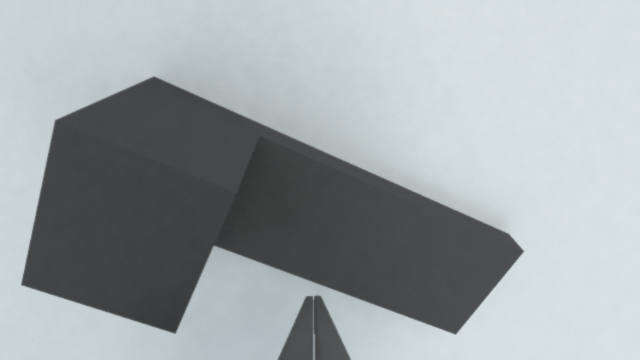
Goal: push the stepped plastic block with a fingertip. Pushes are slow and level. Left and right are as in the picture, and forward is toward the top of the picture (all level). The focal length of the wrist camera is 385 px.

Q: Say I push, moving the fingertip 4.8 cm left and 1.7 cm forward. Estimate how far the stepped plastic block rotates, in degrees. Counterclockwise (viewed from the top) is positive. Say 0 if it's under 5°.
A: -13
